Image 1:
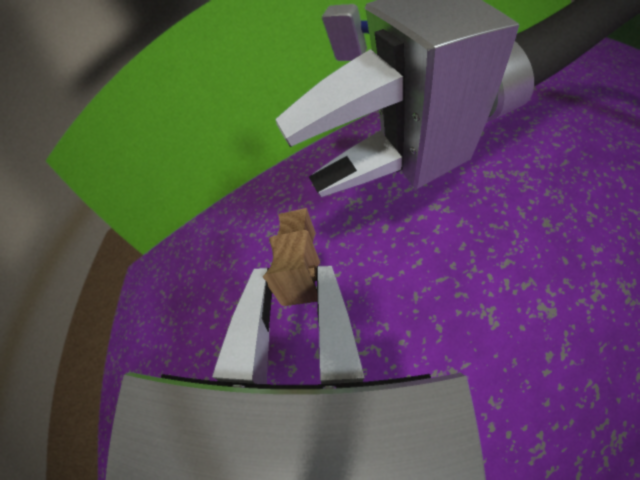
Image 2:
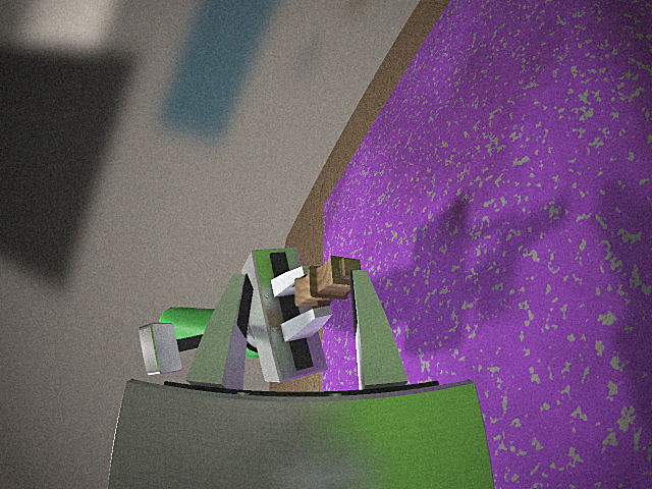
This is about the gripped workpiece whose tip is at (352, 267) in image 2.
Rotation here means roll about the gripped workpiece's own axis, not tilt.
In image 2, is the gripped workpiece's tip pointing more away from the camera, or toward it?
Toward
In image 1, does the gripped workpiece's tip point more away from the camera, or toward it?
Away
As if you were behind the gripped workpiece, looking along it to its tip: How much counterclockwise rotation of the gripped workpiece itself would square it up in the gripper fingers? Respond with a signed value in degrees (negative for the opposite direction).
-12
